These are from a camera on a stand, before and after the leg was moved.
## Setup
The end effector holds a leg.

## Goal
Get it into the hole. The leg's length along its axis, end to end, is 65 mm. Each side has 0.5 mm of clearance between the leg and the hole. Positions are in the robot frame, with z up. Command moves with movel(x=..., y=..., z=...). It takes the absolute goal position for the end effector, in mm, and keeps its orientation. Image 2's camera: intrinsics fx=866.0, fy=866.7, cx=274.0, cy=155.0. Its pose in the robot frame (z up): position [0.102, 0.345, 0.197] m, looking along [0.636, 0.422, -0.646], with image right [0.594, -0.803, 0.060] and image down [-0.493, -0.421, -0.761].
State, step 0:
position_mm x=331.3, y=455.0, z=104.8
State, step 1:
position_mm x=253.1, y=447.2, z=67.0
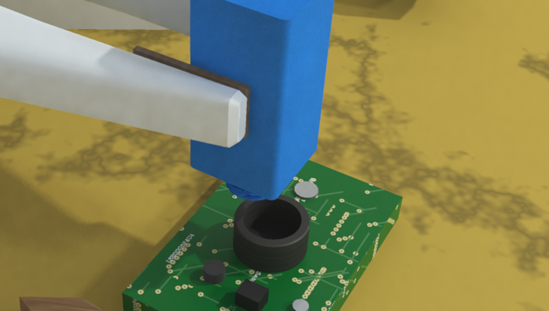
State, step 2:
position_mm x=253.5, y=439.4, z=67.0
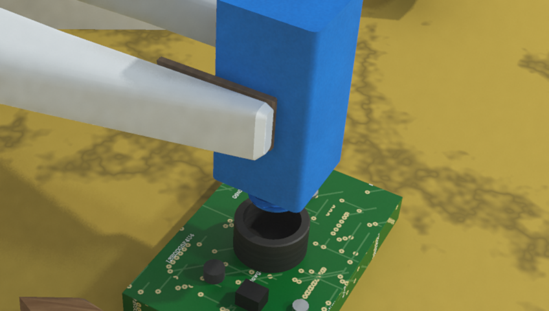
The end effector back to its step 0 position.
movel(x=331.3, y=455.0, z=104.8)
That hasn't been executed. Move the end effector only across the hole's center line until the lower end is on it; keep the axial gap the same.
movel(x=253.1, y=439.5, z=67.0)
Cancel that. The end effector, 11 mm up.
movel(x=253.5, y=439.4, z=78.0)
